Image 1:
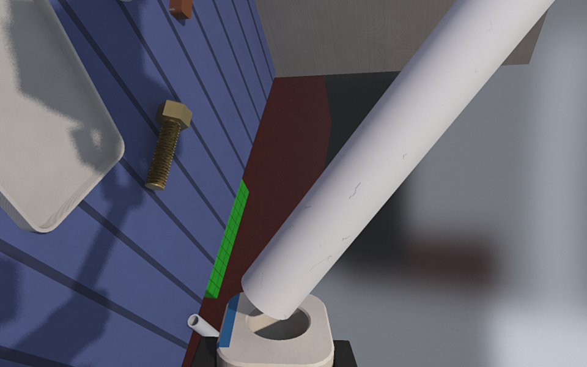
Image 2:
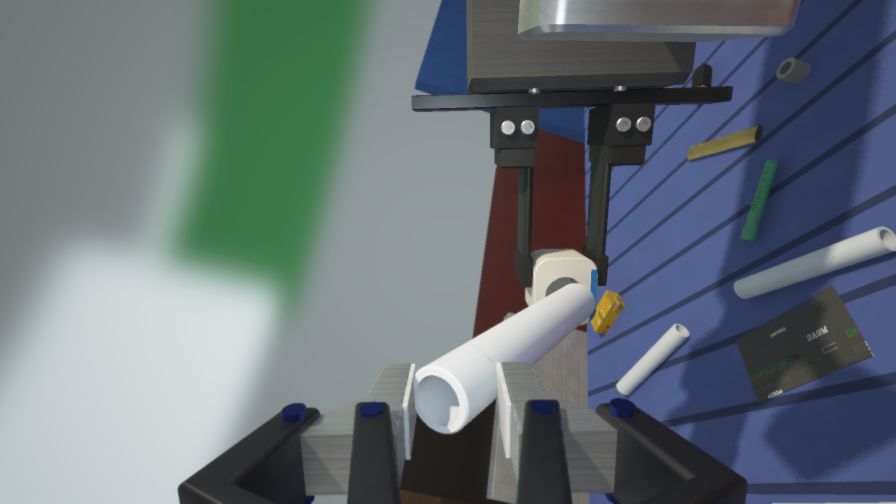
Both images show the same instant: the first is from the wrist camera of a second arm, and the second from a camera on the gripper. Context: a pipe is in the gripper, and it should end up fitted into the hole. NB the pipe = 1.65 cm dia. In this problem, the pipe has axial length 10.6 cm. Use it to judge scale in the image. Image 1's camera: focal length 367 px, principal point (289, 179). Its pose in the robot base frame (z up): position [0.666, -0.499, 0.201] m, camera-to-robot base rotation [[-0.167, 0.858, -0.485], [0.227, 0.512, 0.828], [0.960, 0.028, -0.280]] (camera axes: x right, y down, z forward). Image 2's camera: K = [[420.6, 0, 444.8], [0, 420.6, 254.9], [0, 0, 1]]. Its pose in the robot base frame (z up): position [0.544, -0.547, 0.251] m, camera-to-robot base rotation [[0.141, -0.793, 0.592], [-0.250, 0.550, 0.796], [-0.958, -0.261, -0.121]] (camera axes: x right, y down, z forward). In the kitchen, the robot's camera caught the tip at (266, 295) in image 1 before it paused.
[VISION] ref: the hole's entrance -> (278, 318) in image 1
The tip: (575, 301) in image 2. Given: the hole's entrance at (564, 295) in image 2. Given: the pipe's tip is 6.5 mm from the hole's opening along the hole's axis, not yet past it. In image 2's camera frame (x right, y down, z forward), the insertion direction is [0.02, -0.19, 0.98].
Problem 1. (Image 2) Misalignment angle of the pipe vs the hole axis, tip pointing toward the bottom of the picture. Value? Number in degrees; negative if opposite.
2
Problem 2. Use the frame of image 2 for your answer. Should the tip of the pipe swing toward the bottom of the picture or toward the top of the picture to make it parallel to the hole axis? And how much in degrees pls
Up, 2 degrees
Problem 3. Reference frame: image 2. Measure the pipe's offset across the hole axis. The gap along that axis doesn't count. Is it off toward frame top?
No
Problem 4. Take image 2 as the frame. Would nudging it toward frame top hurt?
No
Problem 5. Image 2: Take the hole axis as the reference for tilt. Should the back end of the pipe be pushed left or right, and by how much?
Right, 33°
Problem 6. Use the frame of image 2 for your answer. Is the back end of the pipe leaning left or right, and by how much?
Left, 33°
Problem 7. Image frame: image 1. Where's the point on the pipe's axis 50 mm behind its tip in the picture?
(386, 146)
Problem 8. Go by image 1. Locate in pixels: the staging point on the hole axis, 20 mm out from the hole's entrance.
(281, 250)
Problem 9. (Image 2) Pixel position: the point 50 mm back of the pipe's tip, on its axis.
(531, 333)
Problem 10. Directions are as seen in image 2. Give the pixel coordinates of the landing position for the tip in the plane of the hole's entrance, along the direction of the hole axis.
(571, 297)
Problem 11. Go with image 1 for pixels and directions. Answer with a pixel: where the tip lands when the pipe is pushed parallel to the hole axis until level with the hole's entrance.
(266, 316)
